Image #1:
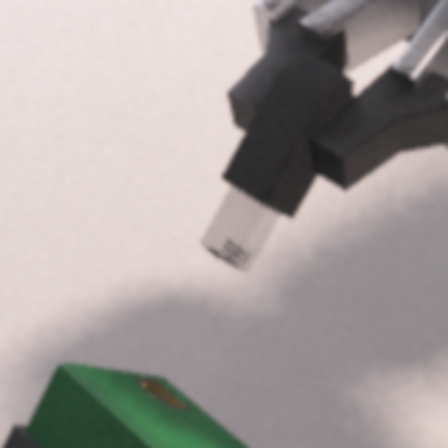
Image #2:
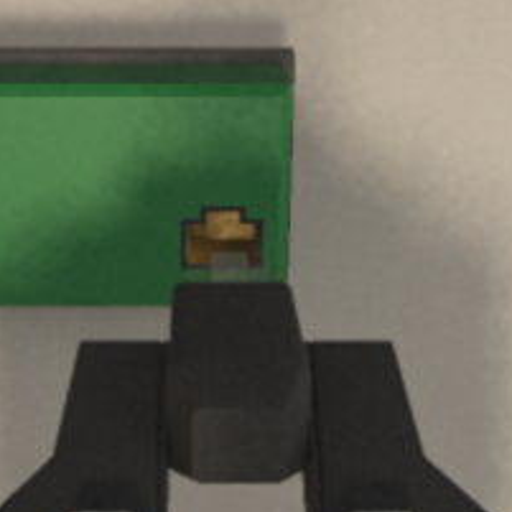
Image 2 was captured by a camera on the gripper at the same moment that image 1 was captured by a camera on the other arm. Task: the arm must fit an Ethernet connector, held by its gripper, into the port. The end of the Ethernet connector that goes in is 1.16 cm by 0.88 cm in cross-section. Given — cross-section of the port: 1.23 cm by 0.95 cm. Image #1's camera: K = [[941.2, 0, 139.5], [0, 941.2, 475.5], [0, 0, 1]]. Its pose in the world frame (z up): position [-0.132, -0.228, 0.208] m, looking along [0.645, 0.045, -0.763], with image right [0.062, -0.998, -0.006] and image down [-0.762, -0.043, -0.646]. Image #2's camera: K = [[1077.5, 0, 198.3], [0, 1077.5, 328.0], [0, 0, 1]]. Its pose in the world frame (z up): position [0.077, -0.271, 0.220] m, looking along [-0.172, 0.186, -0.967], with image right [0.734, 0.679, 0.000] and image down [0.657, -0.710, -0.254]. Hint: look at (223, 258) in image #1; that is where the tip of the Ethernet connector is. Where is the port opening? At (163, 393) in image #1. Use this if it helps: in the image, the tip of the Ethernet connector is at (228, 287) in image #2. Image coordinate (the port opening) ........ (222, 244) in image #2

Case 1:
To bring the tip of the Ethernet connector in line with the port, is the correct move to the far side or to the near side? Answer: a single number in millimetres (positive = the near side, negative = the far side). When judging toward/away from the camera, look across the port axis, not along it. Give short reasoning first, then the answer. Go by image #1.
Image #1: tip at (223, 258), port at (163, 393)
Image #2: tip at (228, 287), port at (222, 244)
Let g be the gap along the axis, d the offset away from image #1's camera, and s the offset to the right in image #1
s ≈ -3.4 mm
In image #1 it looks 34.2 mm out along the axis: 0.96 g + 0.27 d = 34.2
In image #2 it looks 6.2 mm out along the axis: 0.32 g + 0.82 d + 0.48 s = 6.2
Solving: g = 37.0 mm, d = -4.9 mm
Answer: -4.9

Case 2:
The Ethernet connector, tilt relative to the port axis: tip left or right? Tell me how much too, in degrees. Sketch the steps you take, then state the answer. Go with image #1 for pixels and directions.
Tip at (223, 258)
30 mm back along its center line: (291, 137)
If it were straight, that would be at (291, 137)
The difference has a component of 0.0 px left
At about 4.52 px/mm, that's 0.0 / 4.52 = 0.0 mm
Its tail end leans asin(0.0 / 30) = 0° that way
Answer: 0 degrees

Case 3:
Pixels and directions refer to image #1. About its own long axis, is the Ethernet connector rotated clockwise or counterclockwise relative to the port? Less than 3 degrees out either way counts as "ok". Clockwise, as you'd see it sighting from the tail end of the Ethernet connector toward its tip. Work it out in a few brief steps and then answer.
Across its tip, its midline runs from (206, 246) to (240, 270)
Matched to the port, that would run from (206, 246) to (240, 270)
So it's rolled about 0°
Answer: ok
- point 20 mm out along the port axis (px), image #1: (202, 324)
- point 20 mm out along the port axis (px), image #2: (225, 284)
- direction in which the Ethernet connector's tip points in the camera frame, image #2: [0.00, -0.39, 0.92]
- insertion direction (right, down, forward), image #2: [0.00, -0.39, 0.92]
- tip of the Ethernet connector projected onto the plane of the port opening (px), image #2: (223, 212)
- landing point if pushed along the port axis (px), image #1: (148, 391)
